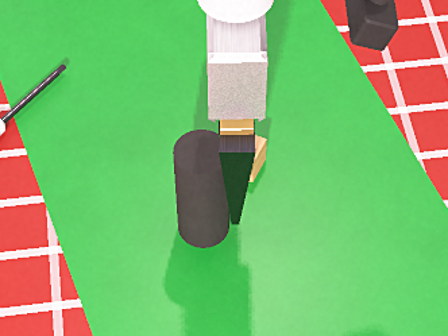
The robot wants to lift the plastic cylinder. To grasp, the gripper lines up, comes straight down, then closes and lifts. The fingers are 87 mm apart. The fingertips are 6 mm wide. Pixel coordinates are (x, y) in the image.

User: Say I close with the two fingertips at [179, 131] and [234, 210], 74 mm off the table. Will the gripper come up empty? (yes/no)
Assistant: no
